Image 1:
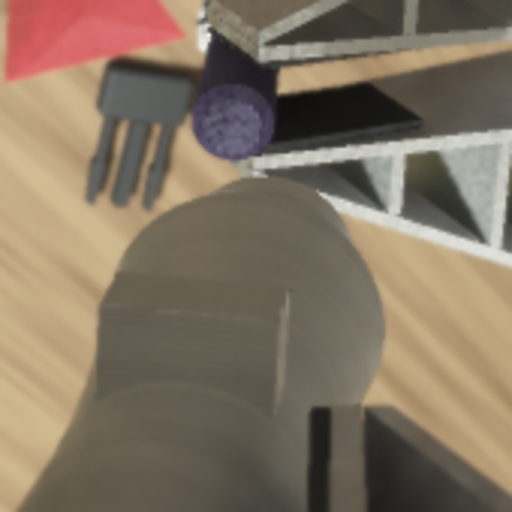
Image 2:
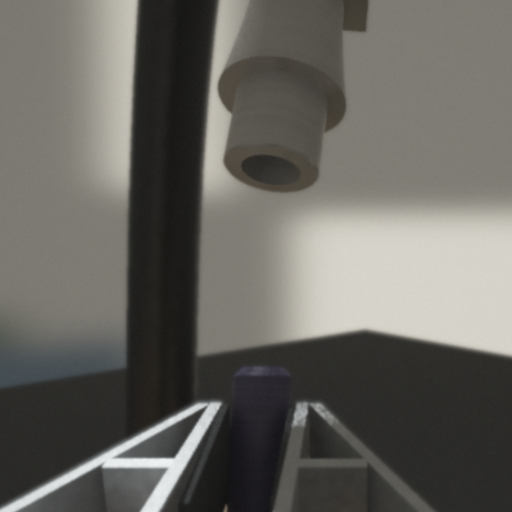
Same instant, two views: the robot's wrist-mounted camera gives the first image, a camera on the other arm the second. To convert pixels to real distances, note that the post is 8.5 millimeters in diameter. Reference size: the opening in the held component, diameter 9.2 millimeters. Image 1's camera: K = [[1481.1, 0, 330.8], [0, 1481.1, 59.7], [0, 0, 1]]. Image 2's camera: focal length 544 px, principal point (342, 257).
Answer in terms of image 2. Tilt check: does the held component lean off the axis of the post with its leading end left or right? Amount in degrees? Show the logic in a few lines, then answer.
Leading end at (271, 170)
30 mm back along its center line: (295, 19)
If it were straight, that would be at (277, 5)
The difference has a component of 19.1 px right
At about 5.91 px/mm, that's 19.1 / 5.91 = 3.2 mm
Its tail end leans asin(3.2 / 30) = 6° that way, so its leading end points left
Answer: left, 6 degrees
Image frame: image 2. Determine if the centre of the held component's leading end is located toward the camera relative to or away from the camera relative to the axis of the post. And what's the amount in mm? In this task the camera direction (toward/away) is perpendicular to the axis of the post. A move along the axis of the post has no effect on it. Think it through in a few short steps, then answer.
Image 2: leading end at (271, 170), post at (263, 368)
Image 1: leading end at (267, 259), post at (232, 127)
Let g be the gap along the axis, d the offset away from image 2's camera, and s the offset to the right in image 2
s ≈ 0.1 mm
In image 2 it looks 29.7 mm out along the axis: 1.0 g - 0.06 d = 29.7
In image 1 it looks 4.7 mm across the axis (right is positive): -0.97 d - 0.25 s = 4.7
Solving: g = 29.4 mm, d = -4.9 mm
Answer: toward, 4.9 mm
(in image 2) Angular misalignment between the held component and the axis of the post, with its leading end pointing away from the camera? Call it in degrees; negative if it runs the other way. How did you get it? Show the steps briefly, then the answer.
Leading end at (271, 170)
30 mm back along its center line: (295, 19)
If it were straight, that would be at (277, 5)
The difference has a component of 10.0 px away from the camera
At about 4.05 px/mm, that's 10.0 / 4.05 = 2.5 mm
Its tail end leans asin(2.5 / 30) = 5° that way, so its leading end points toward the camera
Answer: -5
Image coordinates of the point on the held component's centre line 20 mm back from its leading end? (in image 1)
(229, 368)
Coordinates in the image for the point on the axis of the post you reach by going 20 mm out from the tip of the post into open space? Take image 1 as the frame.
(217, 214)
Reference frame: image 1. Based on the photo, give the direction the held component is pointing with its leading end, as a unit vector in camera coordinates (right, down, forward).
[0.09, -0.25, 0.96]
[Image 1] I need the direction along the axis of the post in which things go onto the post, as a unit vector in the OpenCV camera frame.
[0.00, -0.35, 0.94]
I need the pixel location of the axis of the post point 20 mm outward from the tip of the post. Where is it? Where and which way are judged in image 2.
(267, 238)
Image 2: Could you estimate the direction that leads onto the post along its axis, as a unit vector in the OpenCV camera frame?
[0.00, 0.96, -0.26]
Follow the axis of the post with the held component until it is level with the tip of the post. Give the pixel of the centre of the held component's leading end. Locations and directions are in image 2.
(263, 365)
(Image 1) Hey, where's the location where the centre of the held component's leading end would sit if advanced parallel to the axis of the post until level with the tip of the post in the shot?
(279, 122)
